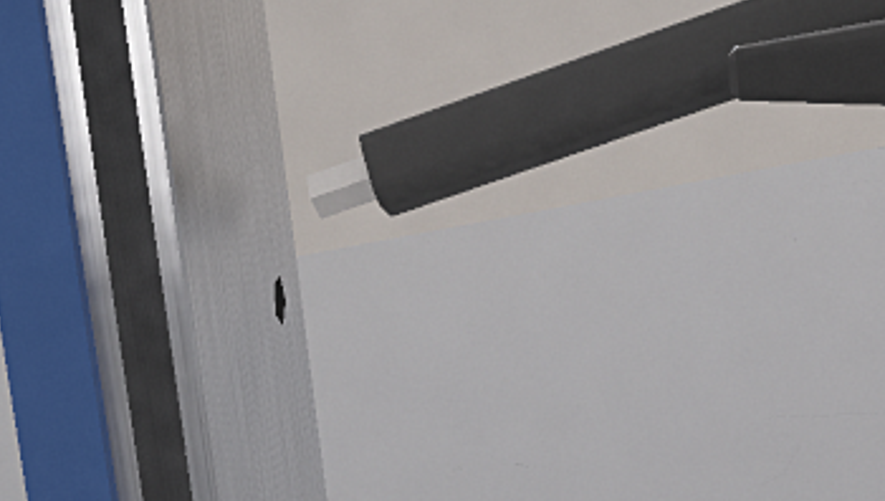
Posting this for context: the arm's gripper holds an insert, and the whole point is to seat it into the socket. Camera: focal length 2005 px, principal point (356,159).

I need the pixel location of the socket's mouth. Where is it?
(279,300)
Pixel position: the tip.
(314,197)
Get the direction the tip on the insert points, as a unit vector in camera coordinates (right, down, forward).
[-0.93, 0.32, 0.19]
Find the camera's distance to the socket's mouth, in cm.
22.7 cm
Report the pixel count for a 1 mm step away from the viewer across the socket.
2.0
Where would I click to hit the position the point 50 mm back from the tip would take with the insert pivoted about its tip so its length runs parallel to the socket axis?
(766,161)
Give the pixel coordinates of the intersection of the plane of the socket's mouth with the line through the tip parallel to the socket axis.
(272,200)
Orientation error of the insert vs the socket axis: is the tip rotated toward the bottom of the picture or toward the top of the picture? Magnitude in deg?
Down, 14°
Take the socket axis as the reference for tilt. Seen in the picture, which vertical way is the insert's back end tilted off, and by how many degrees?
Up, 14°
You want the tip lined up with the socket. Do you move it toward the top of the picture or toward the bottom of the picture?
Down
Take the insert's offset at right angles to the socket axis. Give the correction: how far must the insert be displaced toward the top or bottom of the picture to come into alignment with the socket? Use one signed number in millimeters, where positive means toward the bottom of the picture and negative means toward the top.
+11.2 mm
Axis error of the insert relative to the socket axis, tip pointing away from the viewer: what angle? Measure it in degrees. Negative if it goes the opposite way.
1
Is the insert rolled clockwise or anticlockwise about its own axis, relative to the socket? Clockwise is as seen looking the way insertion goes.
Clockwise
